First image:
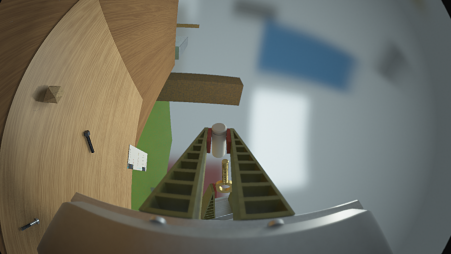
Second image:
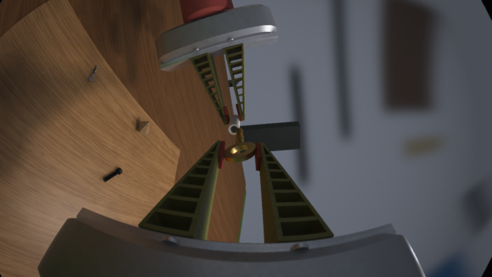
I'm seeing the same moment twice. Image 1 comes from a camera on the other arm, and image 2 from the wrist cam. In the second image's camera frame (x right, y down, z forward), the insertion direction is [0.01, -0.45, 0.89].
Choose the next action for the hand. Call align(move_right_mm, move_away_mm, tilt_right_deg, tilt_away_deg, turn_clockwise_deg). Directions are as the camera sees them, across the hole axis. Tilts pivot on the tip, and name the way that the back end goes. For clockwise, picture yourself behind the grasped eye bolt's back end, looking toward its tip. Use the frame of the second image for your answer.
align(-5.2, 3.3, -1, 5, 0)
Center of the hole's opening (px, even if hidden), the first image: (218,153)
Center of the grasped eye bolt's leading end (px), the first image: (225,161)
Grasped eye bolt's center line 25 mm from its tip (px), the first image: (225,178)
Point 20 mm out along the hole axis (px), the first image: (218,167)
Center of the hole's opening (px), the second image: (233,129)
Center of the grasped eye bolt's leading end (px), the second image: (239,130)
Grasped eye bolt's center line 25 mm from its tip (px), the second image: (239,142)
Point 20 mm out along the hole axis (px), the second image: (232,139)
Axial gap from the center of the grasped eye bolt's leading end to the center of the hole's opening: 8.9 mm
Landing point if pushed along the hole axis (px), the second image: (239,126)
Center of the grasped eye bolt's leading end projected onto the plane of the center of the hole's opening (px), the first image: (225,154)
